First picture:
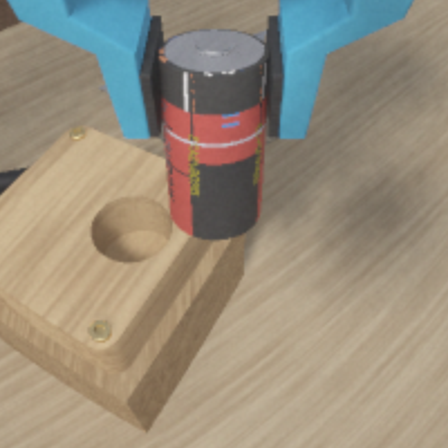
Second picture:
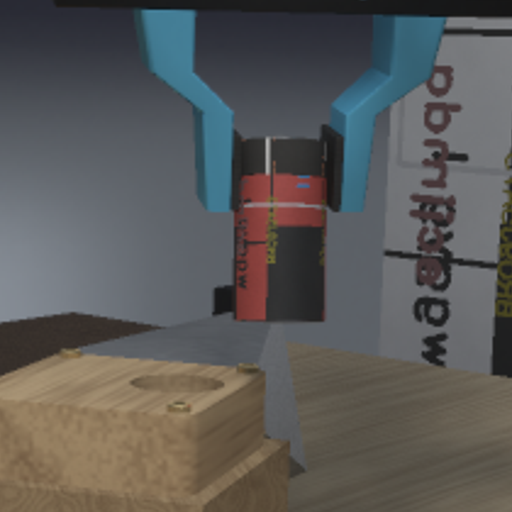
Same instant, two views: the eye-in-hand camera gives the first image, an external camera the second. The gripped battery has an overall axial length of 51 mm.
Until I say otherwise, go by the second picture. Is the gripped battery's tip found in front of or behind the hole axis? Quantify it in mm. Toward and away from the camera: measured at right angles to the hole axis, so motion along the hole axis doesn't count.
In front, 1 mm

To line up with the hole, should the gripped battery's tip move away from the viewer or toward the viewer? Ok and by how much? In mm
Away, 1 mm

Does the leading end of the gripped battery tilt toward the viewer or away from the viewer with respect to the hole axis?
Toward

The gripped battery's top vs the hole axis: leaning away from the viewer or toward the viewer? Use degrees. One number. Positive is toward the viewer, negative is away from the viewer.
-10

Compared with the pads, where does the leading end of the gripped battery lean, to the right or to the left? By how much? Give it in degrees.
Left, 1°
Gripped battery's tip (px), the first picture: (215, 208)
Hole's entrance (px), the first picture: (131, 227)
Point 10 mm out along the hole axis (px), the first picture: (126, 209)
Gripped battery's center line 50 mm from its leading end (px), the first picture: (214, 48)
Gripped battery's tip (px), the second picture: (278, 322)
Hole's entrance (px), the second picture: (177, 383)
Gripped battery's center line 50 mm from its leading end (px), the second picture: (280, 141)
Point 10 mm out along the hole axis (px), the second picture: (177, 348)
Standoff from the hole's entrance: 19 mm
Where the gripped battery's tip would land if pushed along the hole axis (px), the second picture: (276, 386)
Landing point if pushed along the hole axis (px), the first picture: (216, 244)

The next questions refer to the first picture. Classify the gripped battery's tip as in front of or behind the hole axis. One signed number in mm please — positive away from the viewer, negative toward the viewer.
-11

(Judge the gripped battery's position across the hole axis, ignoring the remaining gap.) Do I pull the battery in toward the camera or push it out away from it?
Push it out away from the camera, 11 mm.
